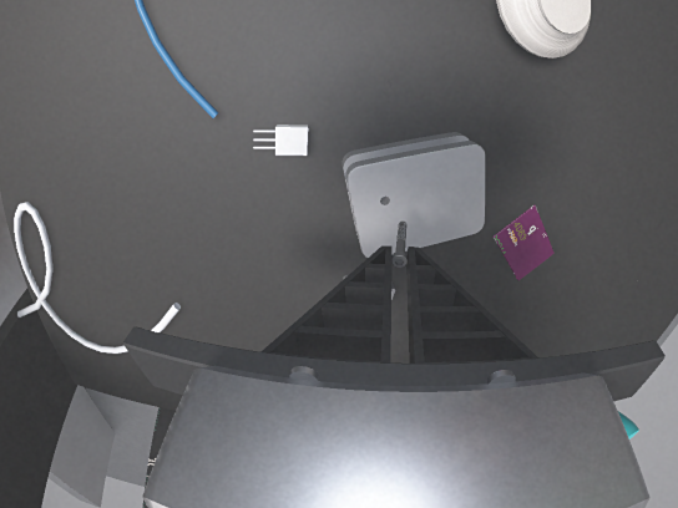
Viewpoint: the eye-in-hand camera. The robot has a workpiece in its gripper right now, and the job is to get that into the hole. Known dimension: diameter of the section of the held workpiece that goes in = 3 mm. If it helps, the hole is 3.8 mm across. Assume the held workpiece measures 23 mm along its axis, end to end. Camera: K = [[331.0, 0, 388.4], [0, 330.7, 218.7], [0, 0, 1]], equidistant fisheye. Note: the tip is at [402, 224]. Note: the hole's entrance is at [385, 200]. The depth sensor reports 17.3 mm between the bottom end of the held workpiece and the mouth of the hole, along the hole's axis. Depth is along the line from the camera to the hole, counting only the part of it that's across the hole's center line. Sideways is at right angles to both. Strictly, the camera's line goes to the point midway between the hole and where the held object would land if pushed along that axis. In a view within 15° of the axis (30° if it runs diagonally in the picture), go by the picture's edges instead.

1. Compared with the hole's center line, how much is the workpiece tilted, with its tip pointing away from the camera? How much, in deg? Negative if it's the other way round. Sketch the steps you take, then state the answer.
Tip at [402, 224]
20 mm back along its center line: [399, 257]
If it were straight, that would be at [419, 257]
The difference has a component of 7.2 px closer to the camera
At about 2.59 px/mm, that's 7.2 / 2.59 = 2.8 mm
Its rear end leans asin(2.8 / 20) = 8° that way, so its tip points farther from the camera
Final answer: +8

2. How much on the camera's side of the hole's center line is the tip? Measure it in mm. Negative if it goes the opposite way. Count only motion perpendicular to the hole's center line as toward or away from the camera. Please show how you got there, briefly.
Tip at [402, 224], hole at [385, 200]
Gap along the axis ≈ 17.3 mm
Pushed straight in, it lands at [391, 202]
Its miss has a component of 4.8 px farther from the camera
Scale that way ≈ 2.23 px/mm
Offset = 4.8 / 2.23 = 2.2 mm
Final answer: -2.2

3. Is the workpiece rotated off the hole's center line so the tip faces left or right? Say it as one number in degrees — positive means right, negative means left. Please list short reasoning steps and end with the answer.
Tip at [402, 224]
20 mm back along its center line: [399, 257]
If it were straight, that would be at [419, 257]
The difference has a component of 17.6 px left
At about 3.35 px/mm, that's 17.6 / 3.35 = 5.3 mm
Its rear end leans asin(5.3 / 20) = 15° that way, so its tip points right
Final answer: +15

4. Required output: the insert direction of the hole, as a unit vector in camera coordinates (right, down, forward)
[-0.22, -0.48, 0.85]
